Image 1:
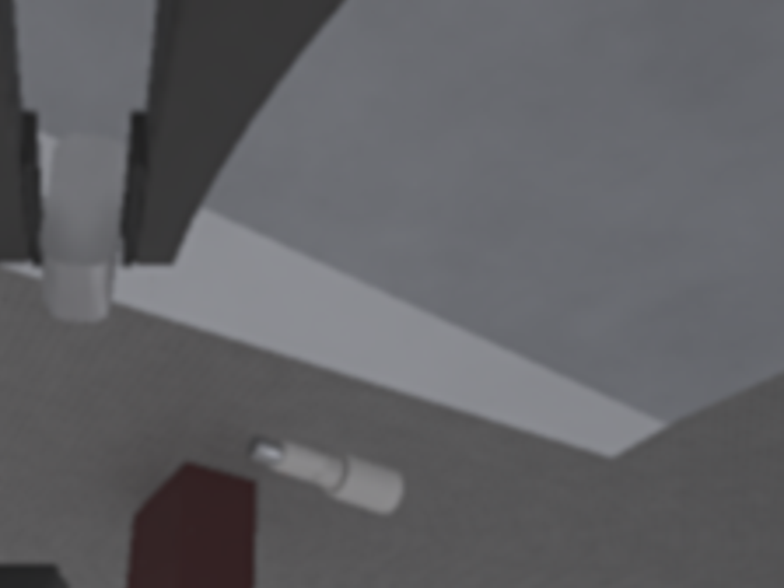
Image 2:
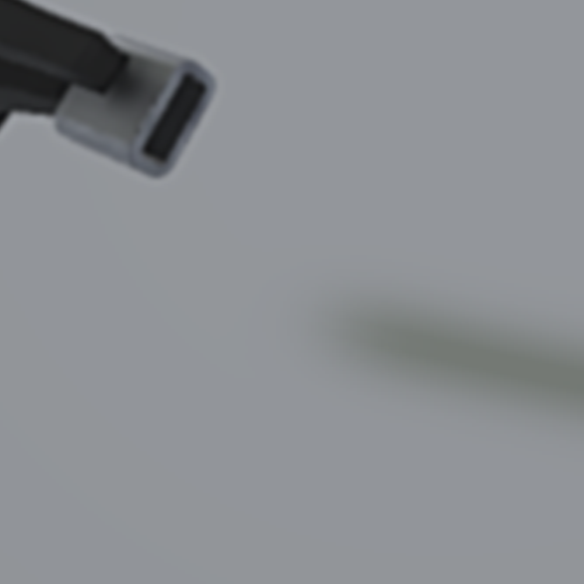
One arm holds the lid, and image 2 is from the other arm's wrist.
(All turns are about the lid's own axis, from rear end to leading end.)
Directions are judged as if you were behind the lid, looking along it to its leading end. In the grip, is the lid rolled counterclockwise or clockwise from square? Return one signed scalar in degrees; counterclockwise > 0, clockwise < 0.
-6
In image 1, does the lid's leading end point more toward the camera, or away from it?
away
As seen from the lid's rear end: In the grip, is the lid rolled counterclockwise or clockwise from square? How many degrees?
clockwise, 6°
